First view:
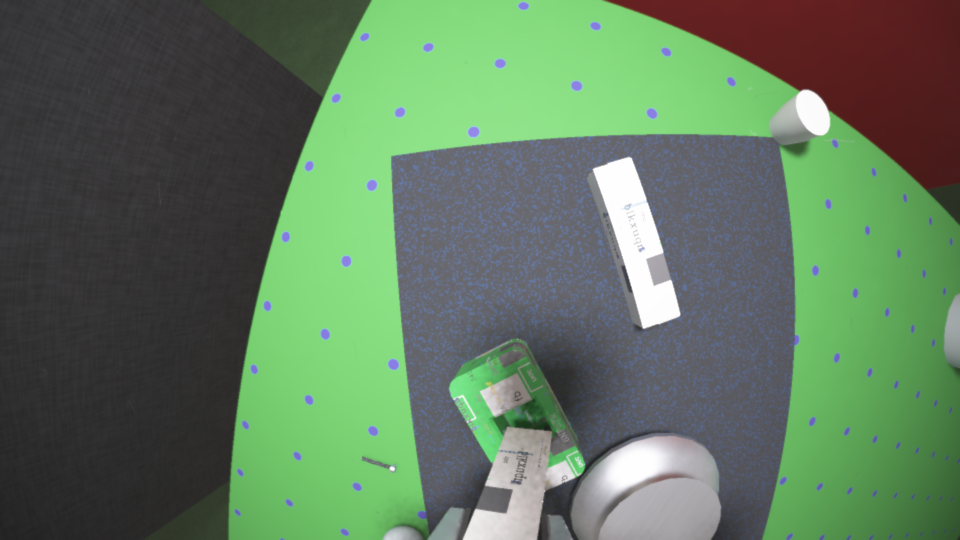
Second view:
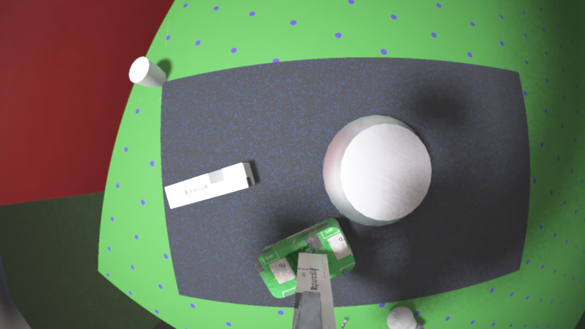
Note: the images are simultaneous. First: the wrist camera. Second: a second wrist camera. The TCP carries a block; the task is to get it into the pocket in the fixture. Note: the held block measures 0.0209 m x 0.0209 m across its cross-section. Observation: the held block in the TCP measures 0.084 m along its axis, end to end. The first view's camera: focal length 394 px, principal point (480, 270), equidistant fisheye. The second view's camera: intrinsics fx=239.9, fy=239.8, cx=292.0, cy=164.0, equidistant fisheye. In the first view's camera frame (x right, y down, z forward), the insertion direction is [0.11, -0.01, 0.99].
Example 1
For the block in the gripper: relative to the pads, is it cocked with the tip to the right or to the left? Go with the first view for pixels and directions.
Right

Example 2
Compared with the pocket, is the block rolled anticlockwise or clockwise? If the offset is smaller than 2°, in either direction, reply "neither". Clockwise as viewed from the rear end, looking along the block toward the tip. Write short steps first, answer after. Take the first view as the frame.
Across its tip, its midline runs from (507, 445) to (548, 449)
Matched to the pocket, that would run from (510, 454) to (546, 440)
So it's rolled about 32° clockwise
Final answer: Clockwise

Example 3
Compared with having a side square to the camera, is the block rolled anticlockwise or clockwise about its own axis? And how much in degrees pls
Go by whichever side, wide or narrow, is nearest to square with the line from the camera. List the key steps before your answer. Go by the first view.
Across its tip, its midline runs from (507, 445) to (548, 449)
Square to the camera, that would run from (508, 443) to (547, 451)
So it's rolled about 6° anticlockwise
Final answer: Anticlockwise, 6°

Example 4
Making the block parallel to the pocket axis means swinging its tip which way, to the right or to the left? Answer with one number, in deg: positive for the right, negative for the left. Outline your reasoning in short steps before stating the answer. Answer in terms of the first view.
Tip at (527, 447)
50 mm back along its center line: (512, 510)
If it were straight, that would be at (527, 506)
The difference has a component of 15.5 px to the left
At about 2.78 px/mm, that's 15.5 / 2.78 = 5.6 mm
Its rear end leans asin(5.6 / 50) = 6° that way, so its tip points to the right
Final answer: -6

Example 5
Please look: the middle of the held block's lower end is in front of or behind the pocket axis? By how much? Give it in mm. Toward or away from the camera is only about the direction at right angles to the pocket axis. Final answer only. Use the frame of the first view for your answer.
Behind, 6.7 mm

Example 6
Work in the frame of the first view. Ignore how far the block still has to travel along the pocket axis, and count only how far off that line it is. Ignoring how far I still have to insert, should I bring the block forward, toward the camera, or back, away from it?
I should bring it forward.

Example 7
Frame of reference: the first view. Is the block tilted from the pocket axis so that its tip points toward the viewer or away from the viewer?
Toward

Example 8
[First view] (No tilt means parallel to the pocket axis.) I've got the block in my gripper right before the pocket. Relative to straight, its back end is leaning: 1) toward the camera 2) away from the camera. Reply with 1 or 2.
2
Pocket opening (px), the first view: (524, 429)
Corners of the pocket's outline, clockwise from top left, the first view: (492, 419), (534, 399), (555, 437), (514, 456)
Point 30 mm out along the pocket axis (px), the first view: (523, 457)
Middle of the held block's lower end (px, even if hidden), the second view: (311, 264)
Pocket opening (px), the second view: (303, 262)
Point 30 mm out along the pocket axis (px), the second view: (300, 280)
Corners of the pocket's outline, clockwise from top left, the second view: (284, 256), (310, 245), (322, 268), (297, 279)
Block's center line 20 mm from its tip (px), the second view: (311, 279)
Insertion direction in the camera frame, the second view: [0.11, -0.01, 0.99]
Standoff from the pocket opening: 7.3 mm
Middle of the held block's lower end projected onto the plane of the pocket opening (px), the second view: (311, 261)
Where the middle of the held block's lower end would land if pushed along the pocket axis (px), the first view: (527, 441)
